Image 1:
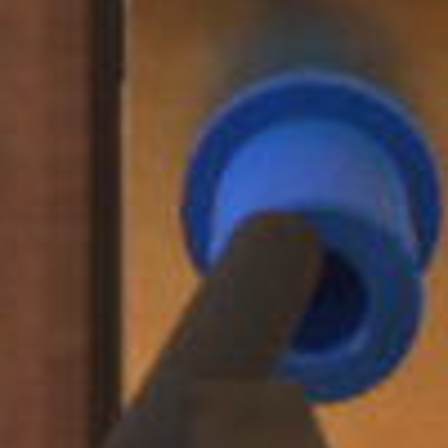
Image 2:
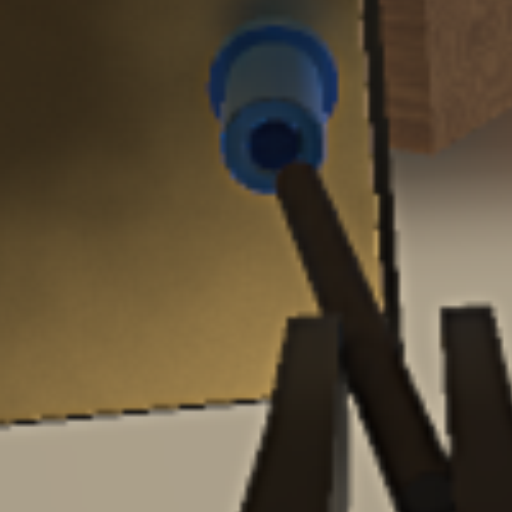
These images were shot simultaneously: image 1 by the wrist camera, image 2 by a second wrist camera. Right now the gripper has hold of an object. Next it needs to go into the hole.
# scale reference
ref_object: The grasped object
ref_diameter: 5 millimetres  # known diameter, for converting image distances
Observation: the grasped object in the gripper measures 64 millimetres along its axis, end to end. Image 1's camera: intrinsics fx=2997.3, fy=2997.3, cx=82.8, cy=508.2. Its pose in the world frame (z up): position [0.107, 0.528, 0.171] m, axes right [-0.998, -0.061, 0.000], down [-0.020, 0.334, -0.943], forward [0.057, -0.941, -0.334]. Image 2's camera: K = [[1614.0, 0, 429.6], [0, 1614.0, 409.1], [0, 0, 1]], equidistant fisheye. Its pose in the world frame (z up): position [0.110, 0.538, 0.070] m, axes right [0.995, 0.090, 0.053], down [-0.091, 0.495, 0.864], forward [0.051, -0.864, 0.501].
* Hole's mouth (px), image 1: (314, 305)
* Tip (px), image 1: (273, 255)
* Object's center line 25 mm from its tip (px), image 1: (197, 402)
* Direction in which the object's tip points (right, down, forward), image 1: [0.19, -0.33, 0.92]
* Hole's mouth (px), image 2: (273, 147)
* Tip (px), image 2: (297, 182)
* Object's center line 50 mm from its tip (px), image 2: (391, 411)
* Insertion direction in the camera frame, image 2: [-0.09, -0.50, 0.86]
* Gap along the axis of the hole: 2.5 mm
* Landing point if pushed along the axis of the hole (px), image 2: (297, 174)
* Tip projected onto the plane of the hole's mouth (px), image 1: (273, 243)
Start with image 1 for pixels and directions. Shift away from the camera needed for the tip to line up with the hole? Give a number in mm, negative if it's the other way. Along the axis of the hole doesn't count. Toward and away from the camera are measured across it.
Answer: 3.4
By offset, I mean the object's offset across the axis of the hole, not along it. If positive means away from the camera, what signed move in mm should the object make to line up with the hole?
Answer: +3.4 mm
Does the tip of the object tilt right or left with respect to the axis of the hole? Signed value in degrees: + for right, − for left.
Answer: 7
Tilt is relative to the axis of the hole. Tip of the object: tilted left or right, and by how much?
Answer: Right by 7°
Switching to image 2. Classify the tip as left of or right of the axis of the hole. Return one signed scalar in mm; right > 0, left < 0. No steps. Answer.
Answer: 2.4
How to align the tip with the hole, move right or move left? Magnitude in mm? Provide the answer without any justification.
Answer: Left, 2.4 mm
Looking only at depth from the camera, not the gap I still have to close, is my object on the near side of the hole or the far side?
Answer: It's on the far side.
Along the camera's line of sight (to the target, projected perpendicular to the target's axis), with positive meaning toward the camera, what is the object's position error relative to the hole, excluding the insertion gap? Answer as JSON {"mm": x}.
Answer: {"mm": -3.1}
